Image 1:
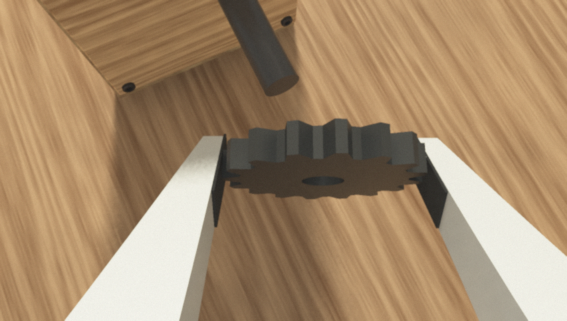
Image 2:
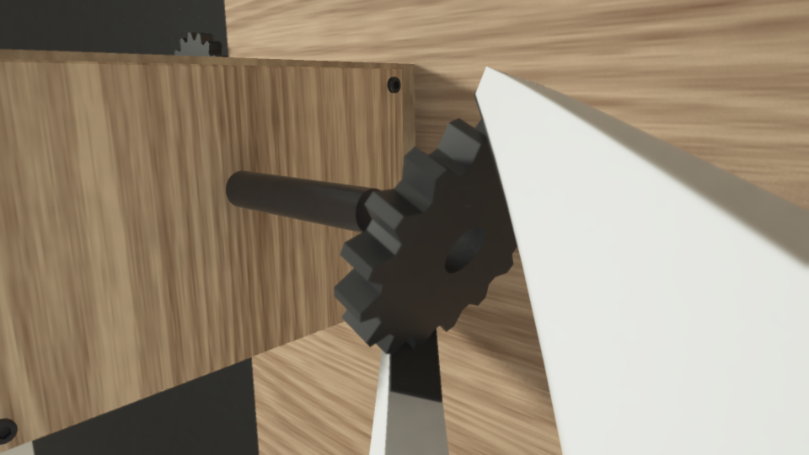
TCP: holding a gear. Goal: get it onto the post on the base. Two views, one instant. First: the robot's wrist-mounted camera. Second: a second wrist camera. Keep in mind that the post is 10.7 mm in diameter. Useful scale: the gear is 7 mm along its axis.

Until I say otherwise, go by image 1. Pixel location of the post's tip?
[282, 85]
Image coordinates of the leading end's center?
[322, 153]
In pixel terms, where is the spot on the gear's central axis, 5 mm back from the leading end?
[322, 172]
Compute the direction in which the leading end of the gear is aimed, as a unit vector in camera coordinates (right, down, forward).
[0.00, -0.96, 0.27]
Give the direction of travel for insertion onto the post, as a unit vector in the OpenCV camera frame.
[-0.44, -0.87, 0.22]
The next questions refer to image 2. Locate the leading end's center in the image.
[438, 228]
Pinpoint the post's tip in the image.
[372, 211]
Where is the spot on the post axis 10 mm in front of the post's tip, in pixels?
[404, 216]
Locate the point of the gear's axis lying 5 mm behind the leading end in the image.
[456, 243]
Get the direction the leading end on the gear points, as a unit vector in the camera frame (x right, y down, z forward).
[-0.66, -0.55, 0.51]
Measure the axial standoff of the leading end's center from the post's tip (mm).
23 mm
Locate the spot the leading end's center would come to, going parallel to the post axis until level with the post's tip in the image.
[357, 214]
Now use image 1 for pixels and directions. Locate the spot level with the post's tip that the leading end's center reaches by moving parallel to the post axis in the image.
[283, 78]
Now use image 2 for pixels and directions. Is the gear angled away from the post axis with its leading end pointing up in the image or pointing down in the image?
up
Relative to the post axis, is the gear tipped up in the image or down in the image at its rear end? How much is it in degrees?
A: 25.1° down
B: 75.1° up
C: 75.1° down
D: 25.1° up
A
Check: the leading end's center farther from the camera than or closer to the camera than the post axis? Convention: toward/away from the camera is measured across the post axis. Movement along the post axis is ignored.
closer
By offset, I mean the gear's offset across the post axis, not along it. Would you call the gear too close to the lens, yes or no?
Yes
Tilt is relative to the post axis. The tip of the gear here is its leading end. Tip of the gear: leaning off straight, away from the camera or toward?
Toward
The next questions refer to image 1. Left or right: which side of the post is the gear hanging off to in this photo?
right
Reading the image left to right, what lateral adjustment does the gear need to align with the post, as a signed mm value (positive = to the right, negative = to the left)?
-1 mm
